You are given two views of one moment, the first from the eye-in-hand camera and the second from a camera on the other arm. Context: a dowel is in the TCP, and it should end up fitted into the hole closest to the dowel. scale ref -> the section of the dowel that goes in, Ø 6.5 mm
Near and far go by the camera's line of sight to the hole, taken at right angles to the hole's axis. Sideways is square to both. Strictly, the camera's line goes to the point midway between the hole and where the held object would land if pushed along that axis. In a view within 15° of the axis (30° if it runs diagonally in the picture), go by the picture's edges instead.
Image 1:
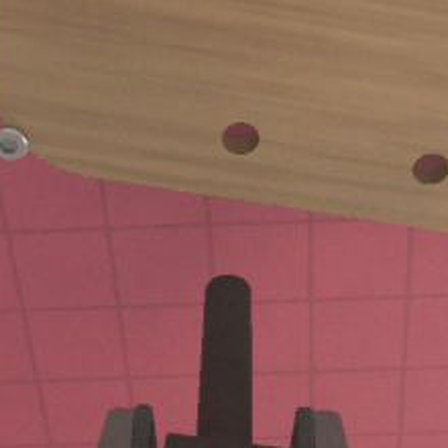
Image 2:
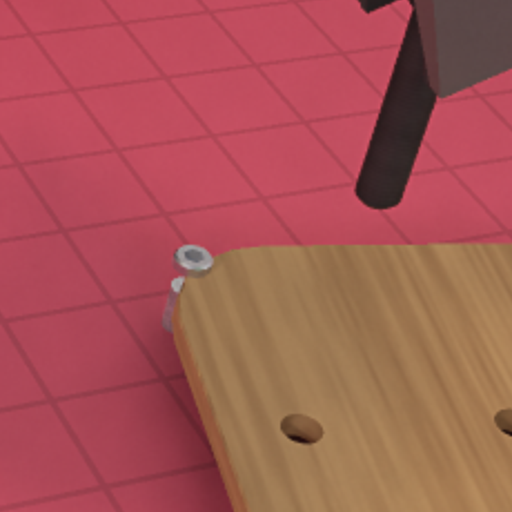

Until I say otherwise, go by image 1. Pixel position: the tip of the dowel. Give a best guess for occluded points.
(228, 288)
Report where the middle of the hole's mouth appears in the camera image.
(240, 138)
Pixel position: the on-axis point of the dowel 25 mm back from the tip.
(224, 428)
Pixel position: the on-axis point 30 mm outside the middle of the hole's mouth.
(240, 238)
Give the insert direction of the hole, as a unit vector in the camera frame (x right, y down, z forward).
[0.00, -0.49, 0.87]
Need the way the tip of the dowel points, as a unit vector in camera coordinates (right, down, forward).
[0.00, -0.50, 0.87]
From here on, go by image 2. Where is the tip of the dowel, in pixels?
(376, 199)
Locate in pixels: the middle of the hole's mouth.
(301, 428)
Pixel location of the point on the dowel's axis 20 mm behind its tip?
(419, 72)
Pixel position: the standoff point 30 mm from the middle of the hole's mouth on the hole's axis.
(356, 275)
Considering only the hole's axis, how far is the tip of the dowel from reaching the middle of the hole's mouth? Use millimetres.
42 mm
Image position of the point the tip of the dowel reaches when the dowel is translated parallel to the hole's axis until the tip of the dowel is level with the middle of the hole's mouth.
(297, 421)
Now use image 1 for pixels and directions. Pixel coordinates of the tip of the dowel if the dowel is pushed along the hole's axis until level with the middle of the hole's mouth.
(230, 138)
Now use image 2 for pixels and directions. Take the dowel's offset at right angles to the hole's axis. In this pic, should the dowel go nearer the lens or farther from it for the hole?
Nearer
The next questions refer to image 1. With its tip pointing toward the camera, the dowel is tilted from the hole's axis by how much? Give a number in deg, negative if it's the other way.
1
